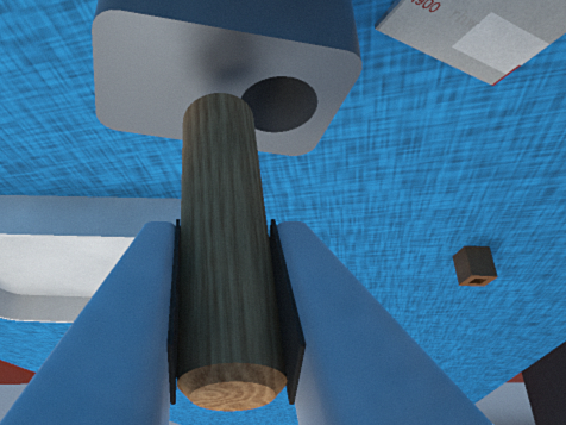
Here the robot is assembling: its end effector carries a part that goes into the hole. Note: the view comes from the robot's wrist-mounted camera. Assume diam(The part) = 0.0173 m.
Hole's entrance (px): x=277, y=106
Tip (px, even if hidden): x=217, y=118
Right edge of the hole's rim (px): x=317, y=105
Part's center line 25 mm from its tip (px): x=221, y=191
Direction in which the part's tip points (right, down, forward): [-0.01, -0.79, 0.61]
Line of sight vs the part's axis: 37.5°
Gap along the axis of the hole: 10 mm
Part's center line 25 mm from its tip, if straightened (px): x=214, y=204
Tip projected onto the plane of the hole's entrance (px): x=219, y=88
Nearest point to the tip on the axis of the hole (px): x=278, y=135
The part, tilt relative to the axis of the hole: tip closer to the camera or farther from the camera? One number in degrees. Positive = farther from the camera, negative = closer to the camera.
10.1
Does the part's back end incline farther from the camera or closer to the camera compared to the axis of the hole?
Closer
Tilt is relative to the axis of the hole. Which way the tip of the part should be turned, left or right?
It should be turned to the right.
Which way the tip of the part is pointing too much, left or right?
It points too much to the left.
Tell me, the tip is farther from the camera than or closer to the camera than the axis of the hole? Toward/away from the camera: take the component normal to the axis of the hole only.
Closer
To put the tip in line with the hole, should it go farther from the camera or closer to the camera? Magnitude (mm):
7 mm farther
